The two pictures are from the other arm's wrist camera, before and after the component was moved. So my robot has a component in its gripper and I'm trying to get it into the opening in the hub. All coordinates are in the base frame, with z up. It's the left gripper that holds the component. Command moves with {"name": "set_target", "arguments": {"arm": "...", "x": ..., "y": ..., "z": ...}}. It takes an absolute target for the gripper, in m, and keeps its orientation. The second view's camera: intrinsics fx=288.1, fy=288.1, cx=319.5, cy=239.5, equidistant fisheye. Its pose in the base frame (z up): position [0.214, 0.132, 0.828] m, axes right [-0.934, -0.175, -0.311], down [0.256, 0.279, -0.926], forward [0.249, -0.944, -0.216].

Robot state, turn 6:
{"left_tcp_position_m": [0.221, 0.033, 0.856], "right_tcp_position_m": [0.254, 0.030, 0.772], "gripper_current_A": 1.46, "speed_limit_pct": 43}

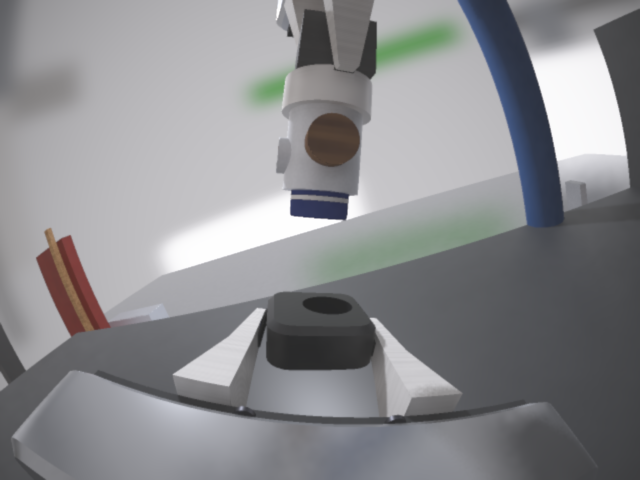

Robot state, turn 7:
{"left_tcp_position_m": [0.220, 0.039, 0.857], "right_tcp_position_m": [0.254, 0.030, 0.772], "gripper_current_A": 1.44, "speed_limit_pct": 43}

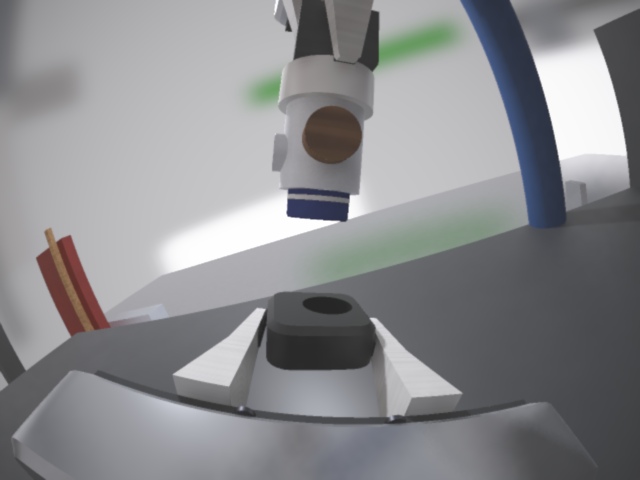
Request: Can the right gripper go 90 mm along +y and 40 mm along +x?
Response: {"name": "set_target", "arguments": {"arm": "right", "x": 0.294, "y": 0.120, "z": 0.772}}
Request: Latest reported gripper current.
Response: 1.44 A
